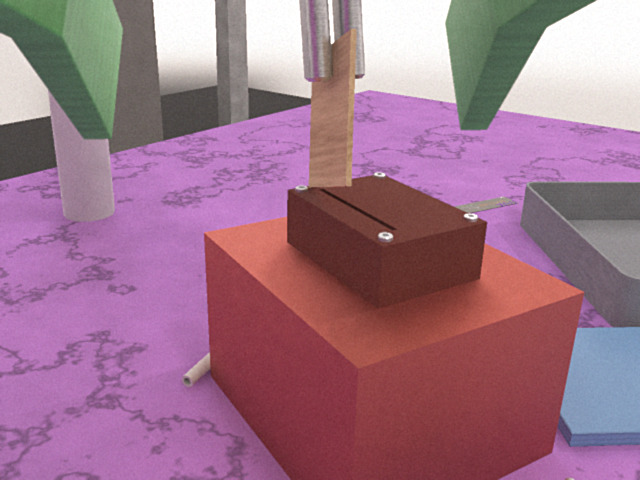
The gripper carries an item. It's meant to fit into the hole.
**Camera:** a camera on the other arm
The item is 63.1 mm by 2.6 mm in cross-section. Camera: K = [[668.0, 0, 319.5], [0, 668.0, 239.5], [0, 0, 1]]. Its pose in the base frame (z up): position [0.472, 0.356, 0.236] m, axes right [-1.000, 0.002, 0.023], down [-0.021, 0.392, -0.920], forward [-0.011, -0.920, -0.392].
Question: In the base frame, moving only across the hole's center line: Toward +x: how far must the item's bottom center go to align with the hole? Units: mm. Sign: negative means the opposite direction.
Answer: -13.3
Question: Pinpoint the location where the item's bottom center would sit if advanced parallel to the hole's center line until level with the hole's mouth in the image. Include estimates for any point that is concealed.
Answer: [327, 207]
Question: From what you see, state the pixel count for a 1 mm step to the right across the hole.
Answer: 2.1
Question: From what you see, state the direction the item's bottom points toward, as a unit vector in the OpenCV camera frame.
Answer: [-0.03, 1.00, 0.06]
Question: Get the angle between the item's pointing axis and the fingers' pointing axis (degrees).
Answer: 12°
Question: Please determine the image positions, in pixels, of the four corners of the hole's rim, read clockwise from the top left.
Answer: [318, 189], [323, 188], [397, 229], [392, 230]
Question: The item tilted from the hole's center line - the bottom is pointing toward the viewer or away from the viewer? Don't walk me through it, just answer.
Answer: toward
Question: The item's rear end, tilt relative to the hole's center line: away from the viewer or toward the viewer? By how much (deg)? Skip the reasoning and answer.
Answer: away, 20°
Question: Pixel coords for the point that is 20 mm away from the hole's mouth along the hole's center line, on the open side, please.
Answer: [356, 167]
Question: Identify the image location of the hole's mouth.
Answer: [354, 207]
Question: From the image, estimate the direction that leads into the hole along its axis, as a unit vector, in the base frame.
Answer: [0.00, 0.00, -1.00]
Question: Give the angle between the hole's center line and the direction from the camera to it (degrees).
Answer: 70°
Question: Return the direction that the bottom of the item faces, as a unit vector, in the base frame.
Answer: [0.01, 0.34, -0.94]
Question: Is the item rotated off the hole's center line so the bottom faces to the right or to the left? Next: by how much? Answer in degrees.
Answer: 0°
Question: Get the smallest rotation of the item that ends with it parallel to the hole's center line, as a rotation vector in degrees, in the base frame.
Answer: [-20, 1, 0]
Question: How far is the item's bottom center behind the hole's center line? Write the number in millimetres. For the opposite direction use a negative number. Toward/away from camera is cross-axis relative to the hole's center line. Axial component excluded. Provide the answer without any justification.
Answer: -1.1
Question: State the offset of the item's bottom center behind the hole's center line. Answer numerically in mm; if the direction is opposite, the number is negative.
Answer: -1.1
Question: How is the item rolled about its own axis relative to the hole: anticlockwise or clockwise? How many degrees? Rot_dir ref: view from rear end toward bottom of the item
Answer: clockwise, 16°
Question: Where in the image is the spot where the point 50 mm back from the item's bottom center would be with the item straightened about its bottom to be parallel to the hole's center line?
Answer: [331, 80]
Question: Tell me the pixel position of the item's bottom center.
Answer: [327, 187]
